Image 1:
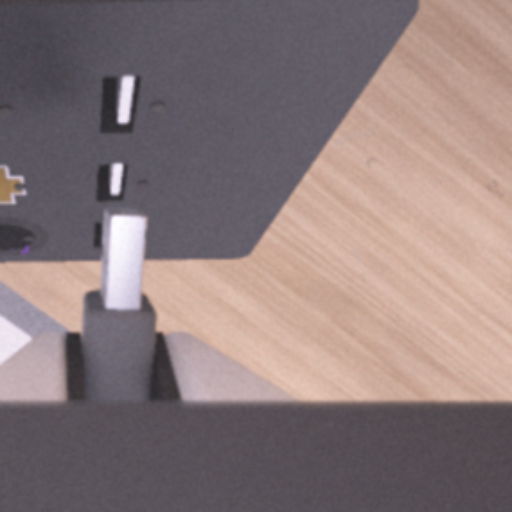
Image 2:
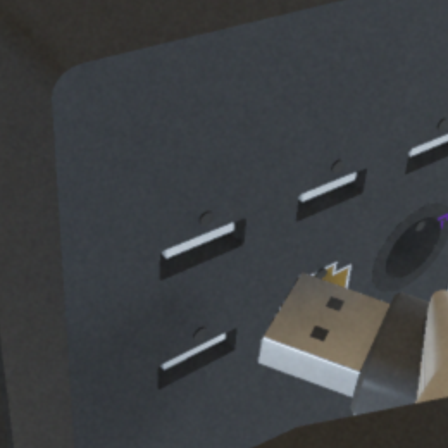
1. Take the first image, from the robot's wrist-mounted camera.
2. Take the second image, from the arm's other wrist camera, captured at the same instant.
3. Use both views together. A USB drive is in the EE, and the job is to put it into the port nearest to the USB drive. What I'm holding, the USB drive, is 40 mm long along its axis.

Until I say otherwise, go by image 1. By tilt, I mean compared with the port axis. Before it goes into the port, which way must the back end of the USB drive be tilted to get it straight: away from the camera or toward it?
The back end must be tilted 31° toward the camera.
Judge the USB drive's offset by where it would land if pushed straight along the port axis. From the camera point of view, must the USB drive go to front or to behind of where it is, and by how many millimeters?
To front, 1 mm
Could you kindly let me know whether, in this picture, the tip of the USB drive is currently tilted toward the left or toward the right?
The tip is tilted toward the right.
